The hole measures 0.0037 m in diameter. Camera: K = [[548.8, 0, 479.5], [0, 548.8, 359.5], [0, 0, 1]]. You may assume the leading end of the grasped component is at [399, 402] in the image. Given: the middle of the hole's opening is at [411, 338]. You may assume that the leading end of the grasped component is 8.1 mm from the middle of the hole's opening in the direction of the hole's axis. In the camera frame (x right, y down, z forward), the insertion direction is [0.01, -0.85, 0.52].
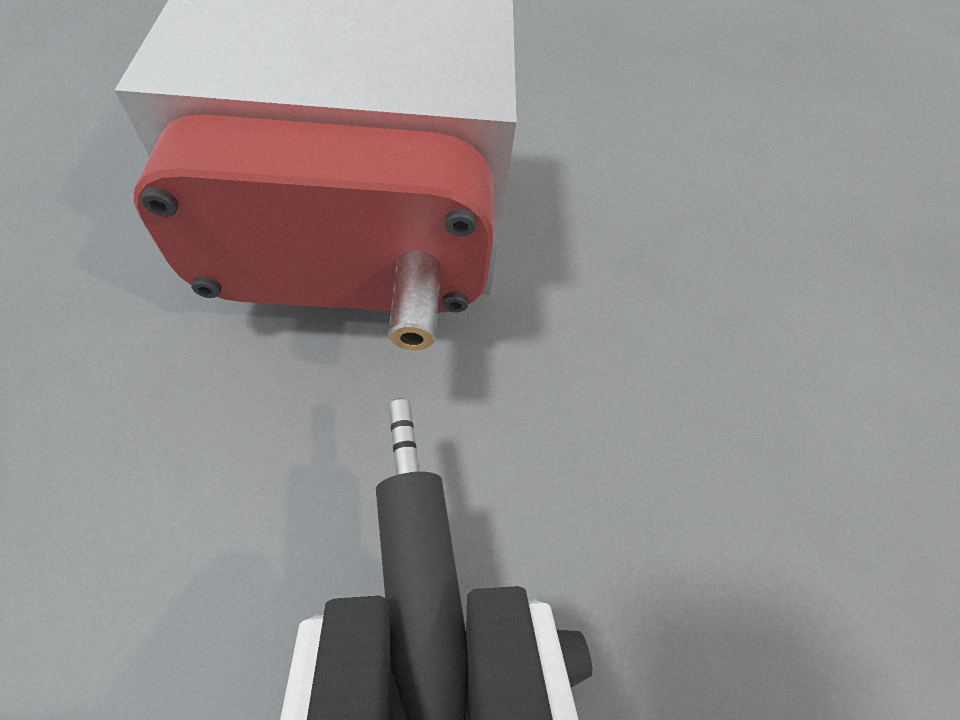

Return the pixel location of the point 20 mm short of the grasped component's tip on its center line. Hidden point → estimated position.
[414, 525]
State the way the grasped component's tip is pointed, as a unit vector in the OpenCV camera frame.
[-0.18, -0.82, 0.54]
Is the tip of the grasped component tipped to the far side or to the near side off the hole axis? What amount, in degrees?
4° to the far side
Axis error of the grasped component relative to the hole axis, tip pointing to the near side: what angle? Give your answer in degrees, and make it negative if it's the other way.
-4
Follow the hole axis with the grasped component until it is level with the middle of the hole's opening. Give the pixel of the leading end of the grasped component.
[403, 358]
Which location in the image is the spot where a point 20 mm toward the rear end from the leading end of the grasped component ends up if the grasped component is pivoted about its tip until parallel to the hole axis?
[386, 529]
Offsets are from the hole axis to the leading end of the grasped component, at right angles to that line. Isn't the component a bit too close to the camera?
No
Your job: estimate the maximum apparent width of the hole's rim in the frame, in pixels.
24
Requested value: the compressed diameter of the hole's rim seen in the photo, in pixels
13
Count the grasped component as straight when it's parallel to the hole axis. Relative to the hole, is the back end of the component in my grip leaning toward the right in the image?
Yes
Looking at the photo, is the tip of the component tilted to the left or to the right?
To the left.
